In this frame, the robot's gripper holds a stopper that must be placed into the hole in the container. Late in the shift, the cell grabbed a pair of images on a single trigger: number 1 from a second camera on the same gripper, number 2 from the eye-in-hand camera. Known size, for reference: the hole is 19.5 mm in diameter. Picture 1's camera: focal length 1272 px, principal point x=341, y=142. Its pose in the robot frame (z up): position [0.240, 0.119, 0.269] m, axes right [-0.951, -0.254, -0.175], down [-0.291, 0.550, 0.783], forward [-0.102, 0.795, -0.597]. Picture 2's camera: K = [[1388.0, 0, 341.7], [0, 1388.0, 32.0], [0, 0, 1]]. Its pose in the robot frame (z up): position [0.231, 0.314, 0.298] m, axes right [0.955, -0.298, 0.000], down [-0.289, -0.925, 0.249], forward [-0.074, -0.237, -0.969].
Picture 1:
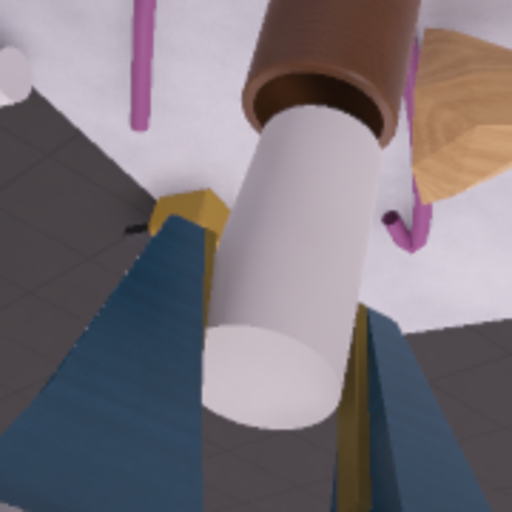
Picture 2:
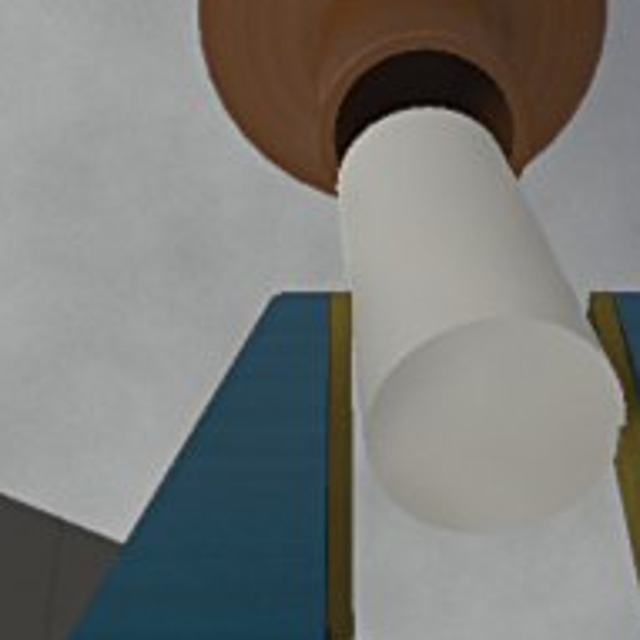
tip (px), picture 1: x=320, y=152
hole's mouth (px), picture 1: x=318, y=116
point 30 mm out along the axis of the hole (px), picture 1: x=275, y=291
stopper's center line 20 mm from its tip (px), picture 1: x=291, y=258
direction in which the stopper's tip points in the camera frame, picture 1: [0.18, -0.68, 0.71]
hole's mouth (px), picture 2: x=423, y=136
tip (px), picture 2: x=422, y=185
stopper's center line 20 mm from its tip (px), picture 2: x=454, y=291
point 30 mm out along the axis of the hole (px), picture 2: x=443, y=247
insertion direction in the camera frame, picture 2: [0.00, -0.25, 0.97]
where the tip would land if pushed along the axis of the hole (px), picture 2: x=418, y=159
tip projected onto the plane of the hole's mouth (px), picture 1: x=330, y=109
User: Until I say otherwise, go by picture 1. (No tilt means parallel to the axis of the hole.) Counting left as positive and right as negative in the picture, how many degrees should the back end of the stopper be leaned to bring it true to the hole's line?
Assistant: -2°
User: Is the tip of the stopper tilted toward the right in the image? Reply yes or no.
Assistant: yes
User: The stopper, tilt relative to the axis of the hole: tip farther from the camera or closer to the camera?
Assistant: farther
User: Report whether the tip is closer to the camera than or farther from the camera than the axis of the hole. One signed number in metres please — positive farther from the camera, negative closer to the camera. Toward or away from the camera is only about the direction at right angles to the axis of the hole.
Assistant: -0.0022
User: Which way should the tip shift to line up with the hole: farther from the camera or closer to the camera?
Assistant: farther
